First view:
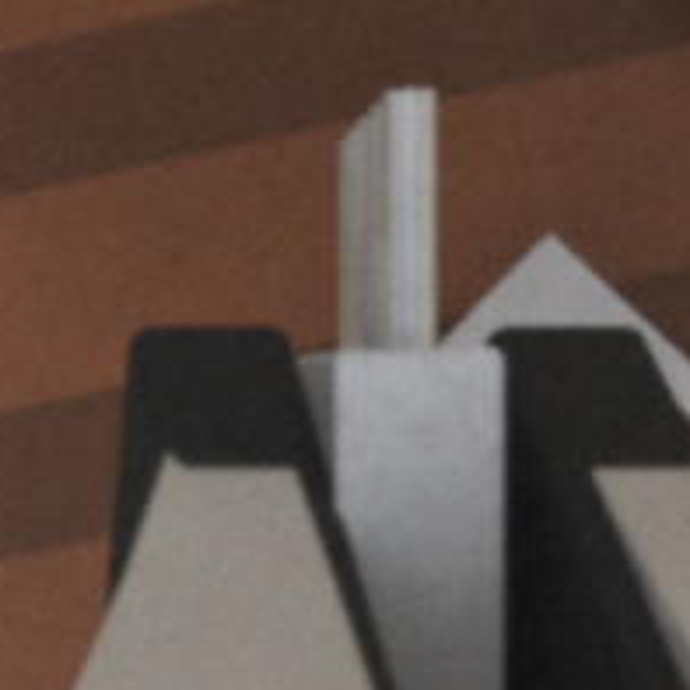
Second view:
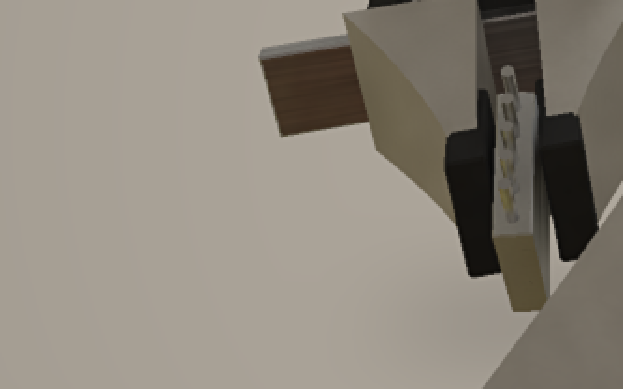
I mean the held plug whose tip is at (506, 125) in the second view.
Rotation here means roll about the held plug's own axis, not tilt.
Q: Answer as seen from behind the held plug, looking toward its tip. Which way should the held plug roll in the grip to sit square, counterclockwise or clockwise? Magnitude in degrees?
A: 7° clockwise
